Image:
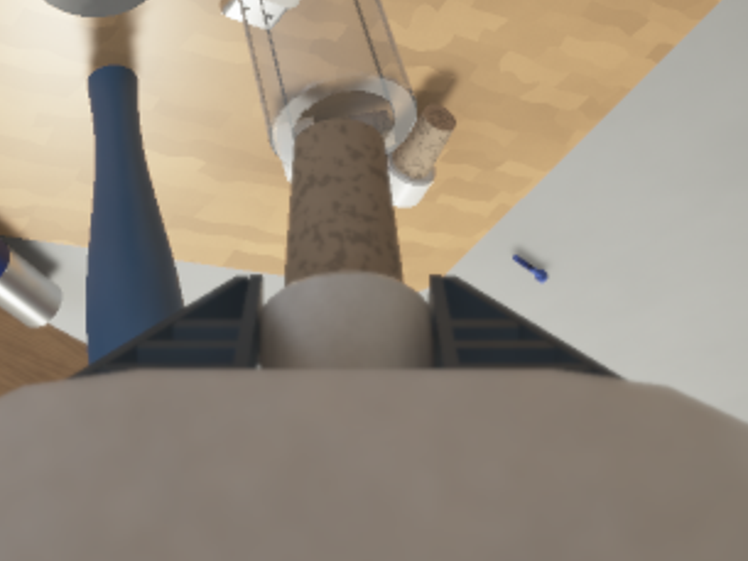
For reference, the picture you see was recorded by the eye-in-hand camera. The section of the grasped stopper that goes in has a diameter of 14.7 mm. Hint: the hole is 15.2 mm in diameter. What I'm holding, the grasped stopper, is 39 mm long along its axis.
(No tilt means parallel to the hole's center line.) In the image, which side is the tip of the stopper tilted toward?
Right
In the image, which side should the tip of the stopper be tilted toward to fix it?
Left
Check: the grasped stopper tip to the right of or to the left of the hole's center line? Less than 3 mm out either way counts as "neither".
neither
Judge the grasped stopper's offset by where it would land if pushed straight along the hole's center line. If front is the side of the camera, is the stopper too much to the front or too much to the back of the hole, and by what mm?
Too much to the front, 4.4 mm.
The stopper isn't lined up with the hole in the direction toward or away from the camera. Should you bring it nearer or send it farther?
Farther
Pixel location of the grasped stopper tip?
[339, 147]
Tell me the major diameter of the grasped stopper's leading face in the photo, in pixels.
91
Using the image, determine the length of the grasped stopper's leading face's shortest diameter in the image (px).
55
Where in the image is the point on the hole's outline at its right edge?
[395, 112]
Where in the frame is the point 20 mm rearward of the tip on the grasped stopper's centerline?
[343, 275]
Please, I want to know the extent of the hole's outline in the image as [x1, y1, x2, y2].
[292, 91, 395, 160]
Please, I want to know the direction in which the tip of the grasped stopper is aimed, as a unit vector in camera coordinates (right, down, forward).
[-0.03, -0.74, 0.67]
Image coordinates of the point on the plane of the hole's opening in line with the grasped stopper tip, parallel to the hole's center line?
[329, 110]
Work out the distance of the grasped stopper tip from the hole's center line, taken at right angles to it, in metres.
0.0046
